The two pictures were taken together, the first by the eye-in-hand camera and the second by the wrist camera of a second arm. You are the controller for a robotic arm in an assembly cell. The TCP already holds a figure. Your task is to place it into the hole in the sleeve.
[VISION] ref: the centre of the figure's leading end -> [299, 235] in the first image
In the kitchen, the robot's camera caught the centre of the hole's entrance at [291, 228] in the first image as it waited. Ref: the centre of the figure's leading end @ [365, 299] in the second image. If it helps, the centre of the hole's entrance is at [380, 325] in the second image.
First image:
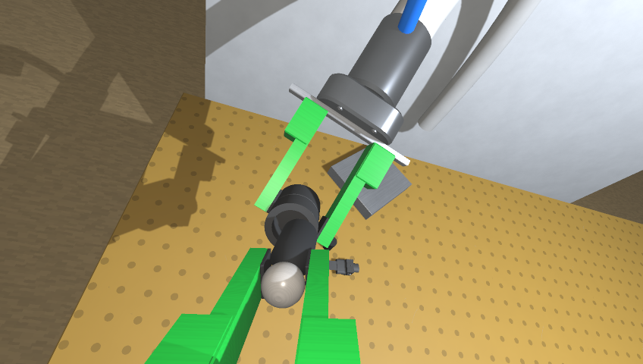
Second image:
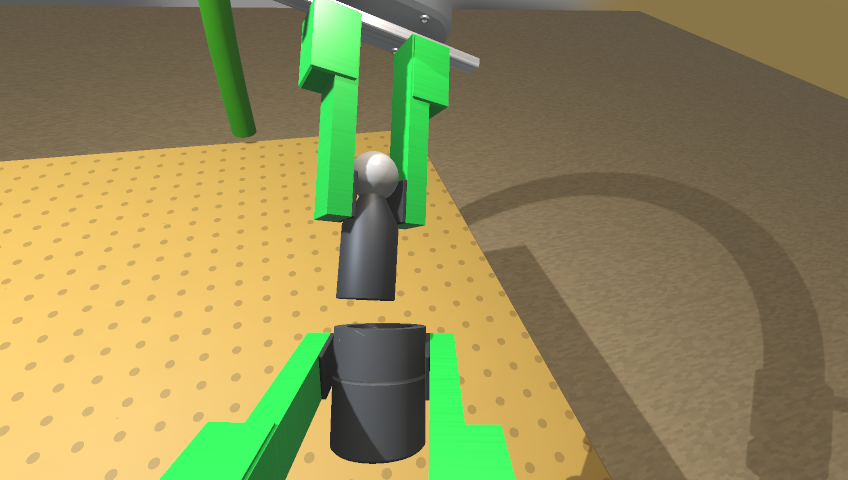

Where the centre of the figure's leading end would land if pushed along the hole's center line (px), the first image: [301, 228]

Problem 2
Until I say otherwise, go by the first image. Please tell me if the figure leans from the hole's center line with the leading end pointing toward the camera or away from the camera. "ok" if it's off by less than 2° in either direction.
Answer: ok
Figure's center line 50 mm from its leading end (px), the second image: [372, 196]
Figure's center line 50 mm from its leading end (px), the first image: [286, 273]

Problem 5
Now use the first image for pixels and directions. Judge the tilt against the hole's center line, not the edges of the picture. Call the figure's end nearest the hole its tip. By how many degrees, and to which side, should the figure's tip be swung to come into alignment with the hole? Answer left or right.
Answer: 2 degrees, left

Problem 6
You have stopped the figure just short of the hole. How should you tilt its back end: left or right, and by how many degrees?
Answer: Right, 2°
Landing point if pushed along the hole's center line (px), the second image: [364, 326]
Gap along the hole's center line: 12.2 mm
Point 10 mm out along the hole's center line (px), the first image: [289, 234]
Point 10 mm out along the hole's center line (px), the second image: [381, 304]
